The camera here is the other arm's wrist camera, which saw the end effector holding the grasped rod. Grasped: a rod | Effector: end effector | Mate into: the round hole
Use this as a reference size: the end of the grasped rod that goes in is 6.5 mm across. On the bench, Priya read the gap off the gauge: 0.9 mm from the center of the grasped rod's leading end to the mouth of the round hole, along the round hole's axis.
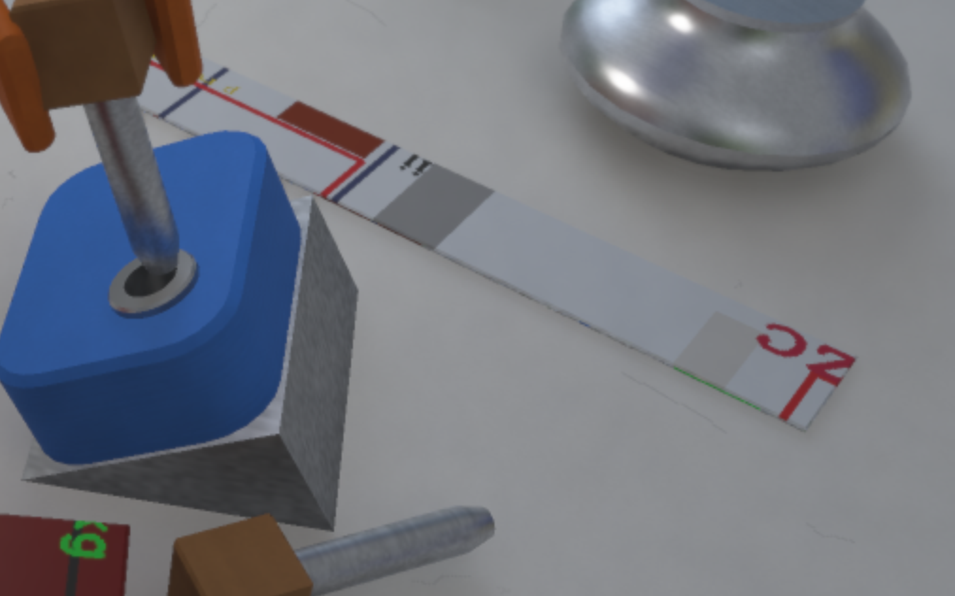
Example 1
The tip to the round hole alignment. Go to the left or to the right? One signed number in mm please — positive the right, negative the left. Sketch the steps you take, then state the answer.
Tip at (162, 264), round hole at (150, 277)
Gap along the axis ≈ 0.9 mm
Pushed straight in, it lands at (165, 269)
Its miss has a component of 17.0 px to the right
Scale that way ≈ 7.62 px/mm
Offset = 17.0 / 7.62 = 2.2 mm
Answer: -2.2
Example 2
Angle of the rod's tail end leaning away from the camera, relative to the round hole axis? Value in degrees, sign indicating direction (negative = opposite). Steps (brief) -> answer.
If it were straight, the rod would be seen about 57° from end-on
It's seen about 54° from end-on
Its tail end leans 57 - 54 = 3° nearer to the camera, so its tip points further from the camera
Answer: -3
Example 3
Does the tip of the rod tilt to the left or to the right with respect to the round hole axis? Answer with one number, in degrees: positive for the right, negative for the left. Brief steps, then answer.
Tip at (162, 264)
30 mm back along its center line: (99, 69)
If it were straight, that would be at (67, 76)
The difference has a component of 31.4 px to the right
At about 8.41 px/mm, that's 31.4 / 8.41 = 3.7 mm
Its tail end leans asin(3.7 / 30) = 7° that way, so its tip points to the left
Answer: -7
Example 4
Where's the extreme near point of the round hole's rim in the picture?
(157, 292)
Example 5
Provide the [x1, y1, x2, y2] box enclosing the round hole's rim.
[124, 258, 176, 297]
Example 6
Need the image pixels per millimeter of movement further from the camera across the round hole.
4.1
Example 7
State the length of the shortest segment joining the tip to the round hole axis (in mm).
2.2
